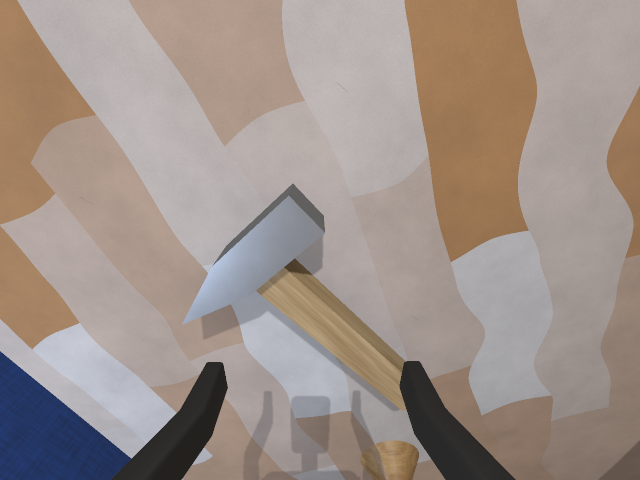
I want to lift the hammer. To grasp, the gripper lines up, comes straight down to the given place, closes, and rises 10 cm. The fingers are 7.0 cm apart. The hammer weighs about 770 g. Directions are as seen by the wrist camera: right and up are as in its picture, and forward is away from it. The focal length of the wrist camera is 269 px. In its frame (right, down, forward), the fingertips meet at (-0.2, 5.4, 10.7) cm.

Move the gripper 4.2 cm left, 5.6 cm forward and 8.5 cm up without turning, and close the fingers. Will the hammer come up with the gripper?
No.
